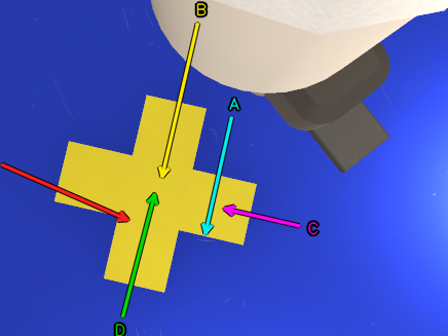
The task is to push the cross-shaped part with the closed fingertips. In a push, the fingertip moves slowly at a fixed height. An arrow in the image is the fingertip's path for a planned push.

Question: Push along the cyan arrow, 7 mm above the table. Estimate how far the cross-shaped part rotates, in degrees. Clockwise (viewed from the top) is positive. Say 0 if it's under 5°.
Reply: 33
